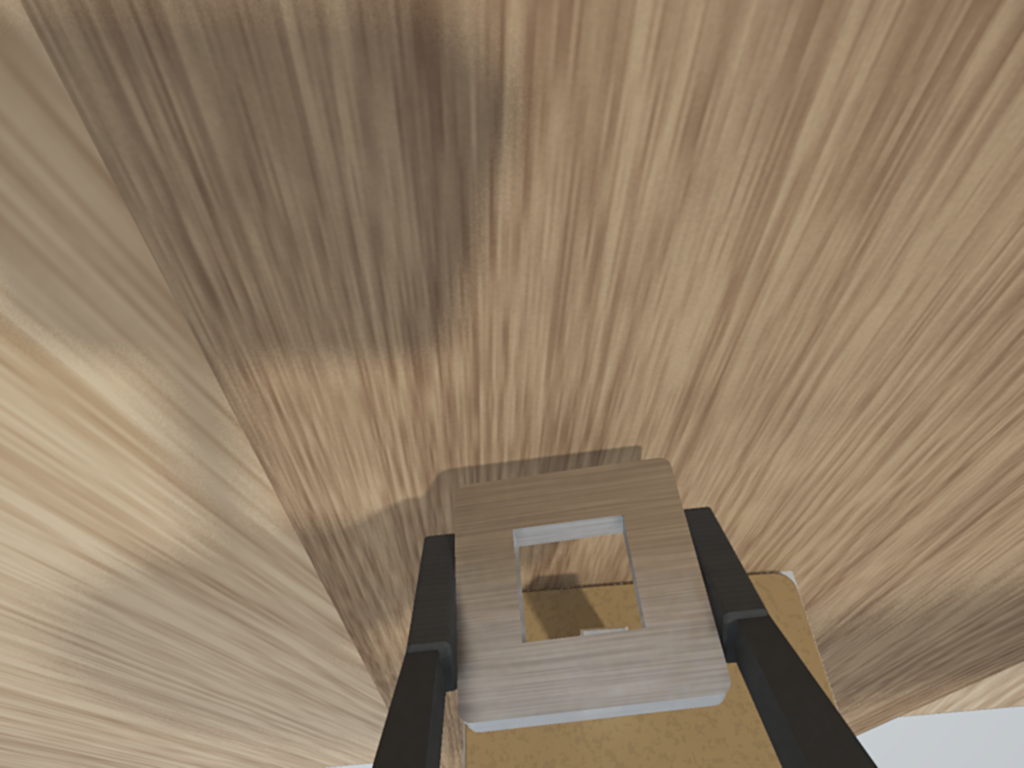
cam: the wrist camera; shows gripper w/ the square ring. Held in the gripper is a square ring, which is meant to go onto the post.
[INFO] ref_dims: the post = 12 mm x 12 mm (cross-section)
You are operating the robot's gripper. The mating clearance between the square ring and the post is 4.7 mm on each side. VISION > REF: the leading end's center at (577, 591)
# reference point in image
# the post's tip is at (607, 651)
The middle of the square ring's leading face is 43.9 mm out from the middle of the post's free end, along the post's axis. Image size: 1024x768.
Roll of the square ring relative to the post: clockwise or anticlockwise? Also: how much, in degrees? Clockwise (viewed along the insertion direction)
anticlockwise, 2°
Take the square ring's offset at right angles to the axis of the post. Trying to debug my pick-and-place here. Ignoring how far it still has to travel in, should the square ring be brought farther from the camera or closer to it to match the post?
Farther
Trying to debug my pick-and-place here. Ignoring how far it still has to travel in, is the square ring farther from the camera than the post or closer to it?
Closer
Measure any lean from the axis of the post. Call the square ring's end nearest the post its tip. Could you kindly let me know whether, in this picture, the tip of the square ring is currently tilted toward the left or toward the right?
The tip is tilted toward the right.
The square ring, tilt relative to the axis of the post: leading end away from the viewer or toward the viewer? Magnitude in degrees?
0°
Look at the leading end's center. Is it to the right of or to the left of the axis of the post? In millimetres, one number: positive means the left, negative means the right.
6.0
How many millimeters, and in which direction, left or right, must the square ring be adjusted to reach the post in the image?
6.0 mm, right
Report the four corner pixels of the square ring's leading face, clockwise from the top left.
(461, 504), (666, 475), (728, 704), (467, 733)
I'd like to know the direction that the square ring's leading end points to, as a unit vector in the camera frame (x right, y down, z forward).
[0.14, 0.62, 0.77]
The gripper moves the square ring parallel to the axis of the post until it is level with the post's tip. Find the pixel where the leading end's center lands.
(582, 658)
